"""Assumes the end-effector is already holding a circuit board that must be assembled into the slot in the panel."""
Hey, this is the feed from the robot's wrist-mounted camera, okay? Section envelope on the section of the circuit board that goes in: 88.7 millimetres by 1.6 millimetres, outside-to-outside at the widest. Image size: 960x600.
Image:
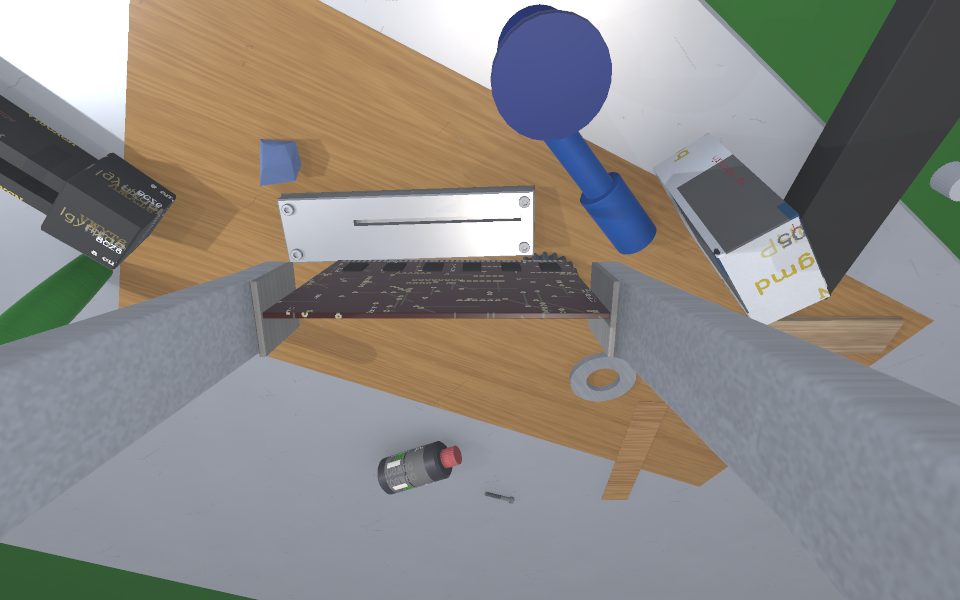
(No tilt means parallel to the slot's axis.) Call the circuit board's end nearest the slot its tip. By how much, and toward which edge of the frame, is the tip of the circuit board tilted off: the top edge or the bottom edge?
8° toward the bottom edge

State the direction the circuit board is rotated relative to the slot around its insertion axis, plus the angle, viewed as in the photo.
clockwise, 2°

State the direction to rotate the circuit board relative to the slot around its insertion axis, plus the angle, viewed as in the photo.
counterclockwise, 2°

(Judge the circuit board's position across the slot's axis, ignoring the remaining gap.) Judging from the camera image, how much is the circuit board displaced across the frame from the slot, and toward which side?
12 mm toward the right

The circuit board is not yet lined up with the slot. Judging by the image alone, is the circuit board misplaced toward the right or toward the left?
Toward the right

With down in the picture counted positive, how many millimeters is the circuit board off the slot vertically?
-3 mm
